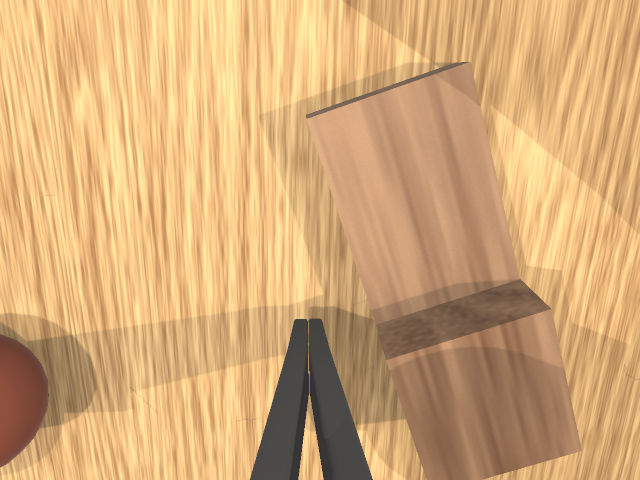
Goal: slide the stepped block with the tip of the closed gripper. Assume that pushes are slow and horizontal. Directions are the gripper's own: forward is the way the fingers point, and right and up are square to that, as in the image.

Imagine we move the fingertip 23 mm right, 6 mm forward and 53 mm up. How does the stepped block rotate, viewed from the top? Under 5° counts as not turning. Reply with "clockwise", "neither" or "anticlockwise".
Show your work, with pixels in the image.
The push goes from (308, 342) to (373, 199).
In the image, it goes mostly up.
The center of mass is at (449, 312). Projected to the push's height, it's at (446, 306).
The push's line passes left of the center of mass.
Pushing up, left of the center of mass, turns it clockwise.
Answer: clockwise
